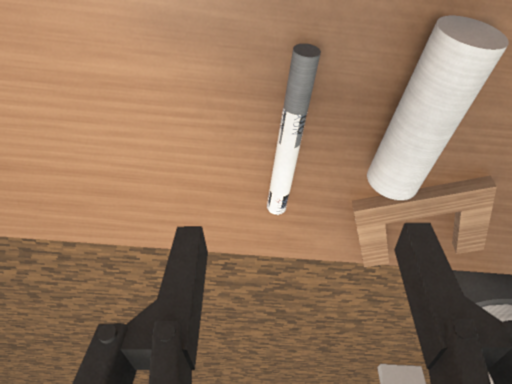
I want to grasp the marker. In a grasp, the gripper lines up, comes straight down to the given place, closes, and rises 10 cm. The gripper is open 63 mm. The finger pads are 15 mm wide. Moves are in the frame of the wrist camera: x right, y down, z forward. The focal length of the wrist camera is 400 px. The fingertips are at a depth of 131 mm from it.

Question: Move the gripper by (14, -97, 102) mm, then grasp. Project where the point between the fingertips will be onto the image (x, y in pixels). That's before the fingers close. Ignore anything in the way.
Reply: (305, 51)

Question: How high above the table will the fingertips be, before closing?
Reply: 7 mm

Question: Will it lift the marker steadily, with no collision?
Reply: Yes

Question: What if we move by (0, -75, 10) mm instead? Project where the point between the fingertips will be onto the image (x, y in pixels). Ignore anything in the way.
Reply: (299, 21)

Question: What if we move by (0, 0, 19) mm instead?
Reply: (295, 232)

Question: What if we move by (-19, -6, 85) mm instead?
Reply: (247, 208)

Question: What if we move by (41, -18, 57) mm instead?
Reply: (374, 186)

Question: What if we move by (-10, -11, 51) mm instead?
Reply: (266, 200)

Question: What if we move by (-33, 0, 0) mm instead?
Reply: (201, 238)

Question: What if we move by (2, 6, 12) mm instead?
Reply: (303, 252)

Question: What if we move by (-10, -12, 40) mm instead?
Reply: (267, 199)
